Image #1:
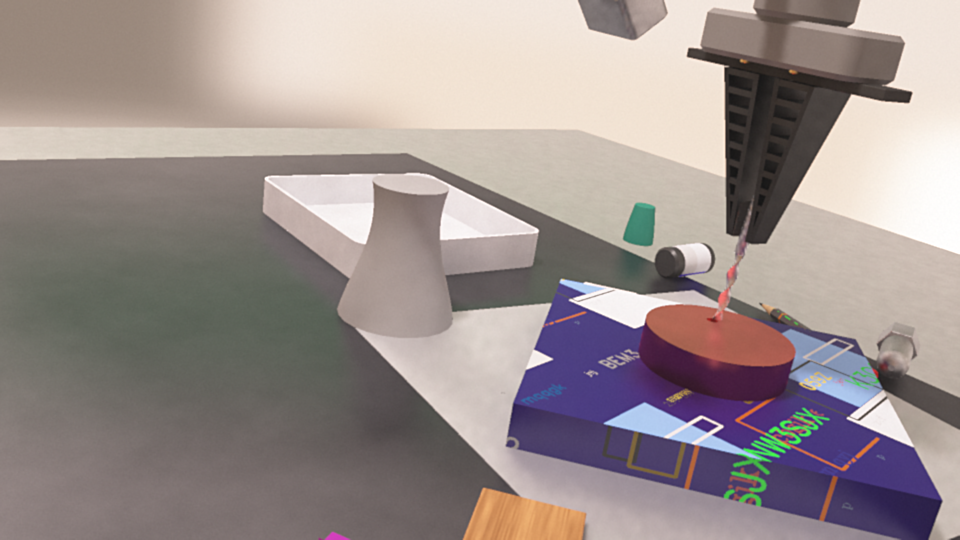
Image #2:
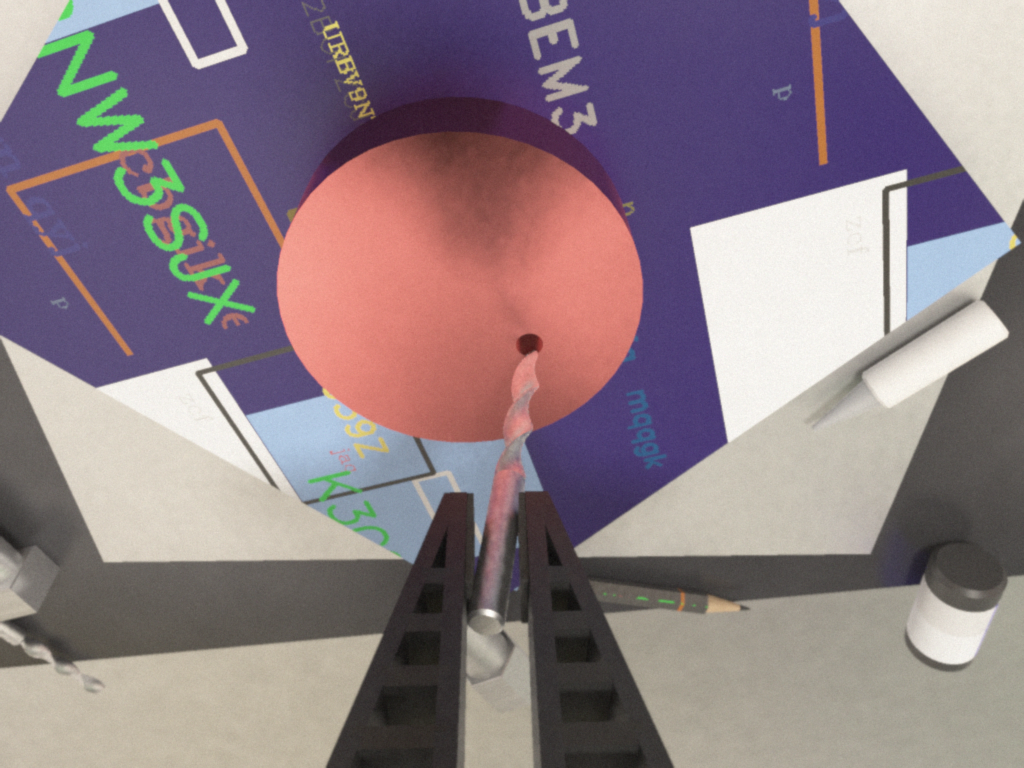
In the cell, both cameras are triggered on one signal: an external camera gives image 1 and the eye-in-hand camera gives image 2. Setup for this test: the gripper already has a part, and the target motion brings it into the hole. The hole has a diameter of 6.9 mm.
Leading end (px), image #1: (717, 318)
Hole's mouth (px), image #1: (712, 320)
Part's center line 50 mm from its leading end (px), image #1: (742, 246)
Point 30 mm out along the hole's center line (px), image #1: (723, 274)
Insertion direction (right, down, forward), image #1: [-0.14, 0.94, 0.32]
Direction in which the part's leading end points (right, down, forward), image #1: [-0.17, 0.88, 0.45]
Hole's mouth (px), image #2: (529, 344)
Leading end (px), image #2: (529, 360)
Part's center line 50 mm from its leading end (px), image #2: (506, 496)
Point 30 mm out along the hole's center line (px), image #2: (535, 424)
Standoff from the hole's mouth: 0 mm
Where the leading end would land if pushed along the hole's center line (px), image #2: (529, 359)
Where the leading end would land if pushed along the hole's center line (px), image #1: (717, 319)
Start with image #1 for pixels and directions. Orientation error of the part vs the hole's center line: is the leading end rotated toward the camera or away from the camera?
Away
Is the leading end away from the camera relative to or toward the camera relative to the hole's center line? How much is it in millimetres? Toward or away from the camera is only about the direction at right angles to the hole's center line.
Away, 4 mm
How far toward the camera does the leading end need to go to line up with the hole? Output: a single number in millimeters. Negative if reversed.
4
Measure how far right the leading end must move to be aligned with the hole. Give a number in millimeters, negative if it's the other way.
-3
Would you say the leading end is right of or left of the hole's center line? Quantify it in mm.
Right, 3 mm
